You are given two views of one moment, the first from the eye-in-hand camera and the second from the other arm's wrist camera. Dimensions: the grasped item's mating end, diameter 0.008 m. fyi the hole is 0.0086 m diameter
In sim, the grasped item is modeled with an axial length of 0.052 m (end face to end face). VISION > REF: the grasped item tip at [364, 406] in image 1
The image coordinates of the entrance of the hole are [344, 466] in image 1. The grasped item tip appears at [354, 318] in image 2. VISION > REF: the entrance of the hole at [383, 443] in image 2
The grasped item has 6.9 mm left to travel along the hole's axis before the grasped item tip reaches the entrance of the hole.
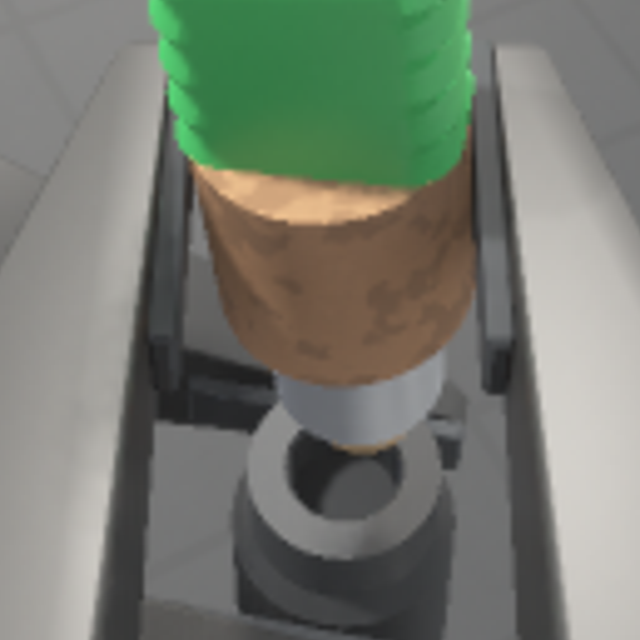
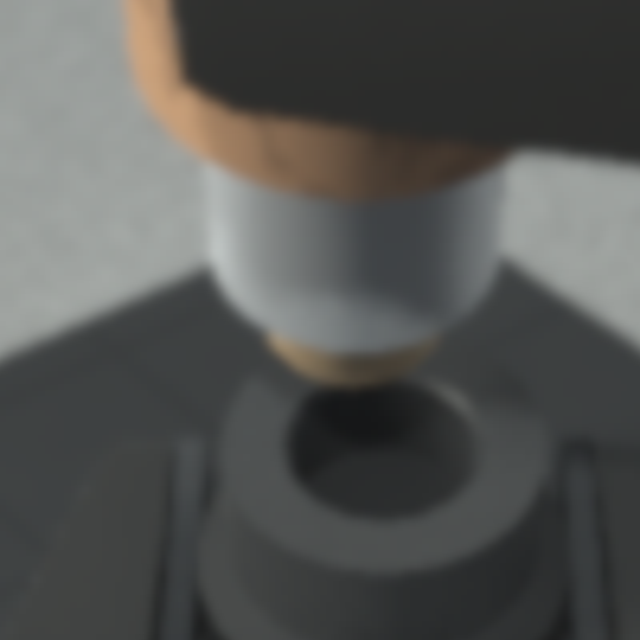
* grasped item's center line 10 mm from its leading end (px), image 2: [356, 163]
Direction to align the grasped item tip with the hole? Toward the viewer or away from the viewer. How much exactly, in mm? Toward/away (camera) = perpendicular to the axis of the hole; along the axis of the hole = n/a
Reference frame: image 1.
toward, 1 mm
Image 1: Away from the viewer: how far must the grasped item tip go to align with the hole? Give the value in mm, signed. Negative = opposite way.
-1
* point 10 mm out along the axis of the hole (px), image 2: [383, 289]
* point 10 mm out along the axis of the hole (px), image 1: [345, 397]
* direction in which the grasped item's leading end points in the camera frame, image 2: [-0.02, 0.66, 0.75]
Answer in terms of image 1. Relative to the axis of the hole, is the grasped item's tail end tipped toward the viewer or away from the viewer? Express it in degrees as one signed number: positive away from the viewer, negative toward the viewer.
0
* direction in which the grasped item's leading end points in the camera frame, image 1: [0.09, 0.71, 0.70]
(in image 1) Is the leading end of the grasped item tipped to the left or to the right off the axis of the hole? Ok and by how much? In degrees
right, 5°
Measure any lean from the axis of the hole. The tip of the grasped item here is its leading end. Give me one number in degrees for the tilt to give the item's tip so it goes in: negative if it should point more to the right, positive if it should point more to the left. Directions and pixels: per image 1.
+5°
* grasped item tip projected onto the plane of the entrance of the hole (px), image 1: [363, 454]
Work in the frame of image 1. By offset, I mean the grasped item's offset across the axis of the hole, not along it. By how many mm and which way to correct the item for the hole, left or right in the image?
1 mm left
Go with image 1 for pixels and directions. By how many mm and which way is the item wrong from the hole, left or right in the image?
1 mm right
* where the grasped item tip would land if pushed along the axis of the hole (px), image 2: [356, 423]
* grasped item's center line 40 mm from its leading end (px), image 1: [318, 54]
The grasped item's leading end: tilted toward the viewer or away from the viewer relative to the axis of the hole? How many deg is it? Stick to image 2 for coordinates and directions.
away, 5°
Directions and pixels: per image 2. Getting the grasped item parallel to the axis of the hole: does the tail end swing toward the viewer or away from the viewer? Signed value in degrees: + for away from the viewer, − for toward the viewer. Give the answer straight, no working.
5
